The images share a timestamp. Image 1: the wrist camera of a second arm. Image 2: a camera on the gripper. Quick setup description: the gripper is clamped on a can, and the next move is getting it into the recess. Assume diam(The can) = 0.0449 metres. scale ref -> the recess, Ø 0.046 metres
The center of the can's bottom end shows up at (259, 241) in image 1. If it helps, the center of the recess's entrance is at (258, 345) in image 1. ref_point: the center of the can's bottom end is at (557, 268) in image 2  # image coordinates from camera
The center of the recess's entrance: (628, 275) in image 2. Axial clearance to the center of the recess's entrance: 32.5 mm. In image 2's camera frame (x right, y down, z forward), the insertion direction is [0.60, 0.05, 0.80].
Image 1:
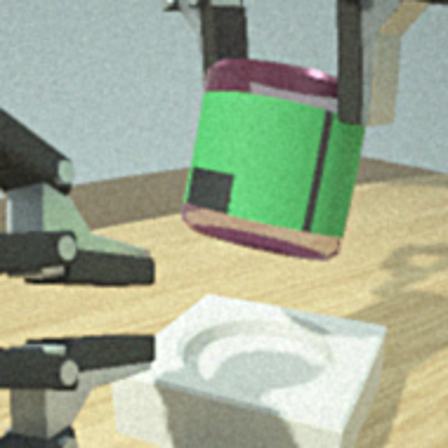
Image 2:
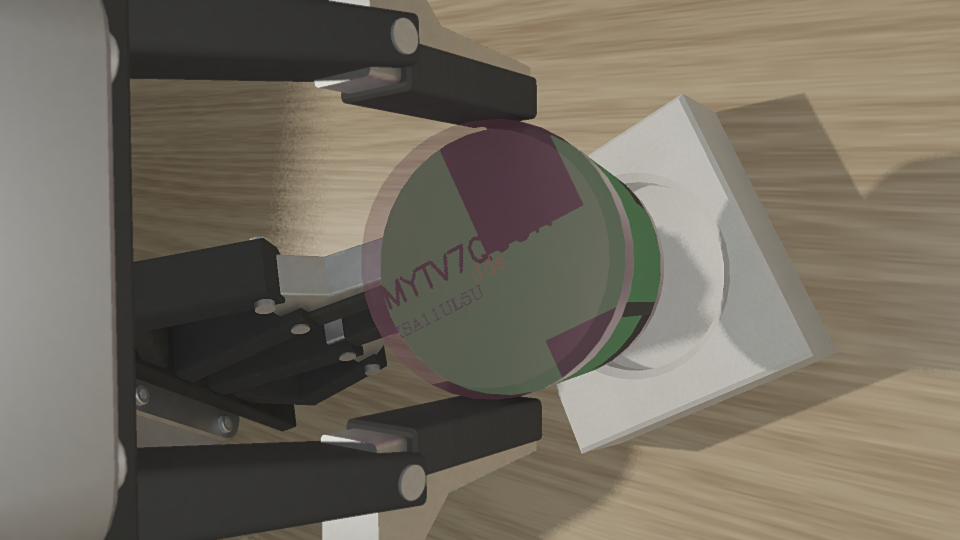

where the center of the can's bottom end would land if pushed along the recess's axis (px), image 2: (626, 275)

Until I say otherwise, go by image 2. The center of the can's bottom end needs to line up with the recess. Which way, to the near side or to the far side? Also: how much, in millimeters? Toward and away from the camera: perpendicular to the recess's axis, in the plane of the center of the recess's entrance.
0 mm
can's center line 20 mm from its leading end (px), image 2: (528, 264)
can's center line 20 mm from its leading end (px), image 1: (273, 170)
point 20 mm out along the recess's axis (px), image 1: (260, 283)
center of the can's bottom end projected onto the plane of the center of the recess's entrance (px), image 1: (257, 346)
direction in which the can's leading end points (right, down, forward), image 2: [0.35, 0.04, 0.94]

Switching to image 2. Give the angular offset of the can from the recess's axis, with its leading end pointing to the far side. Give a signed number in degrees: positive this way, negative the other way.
+16.0

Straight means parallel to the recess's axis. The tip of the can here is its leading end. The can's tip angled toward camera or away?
away

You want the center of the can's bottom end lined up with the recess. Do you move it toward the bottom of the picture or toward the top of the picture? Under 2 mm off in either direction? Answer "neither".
neither

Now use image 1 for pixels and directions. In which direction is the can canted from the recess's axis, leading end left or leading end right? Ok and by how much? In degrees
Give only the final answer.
12.3 degrees left

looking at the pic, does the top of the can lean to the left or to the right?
right

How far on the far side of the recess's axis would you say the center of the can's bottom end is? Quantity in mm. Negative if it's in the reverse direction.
0

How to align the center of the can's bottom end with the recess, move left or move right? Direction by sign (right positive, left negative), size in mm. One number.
0
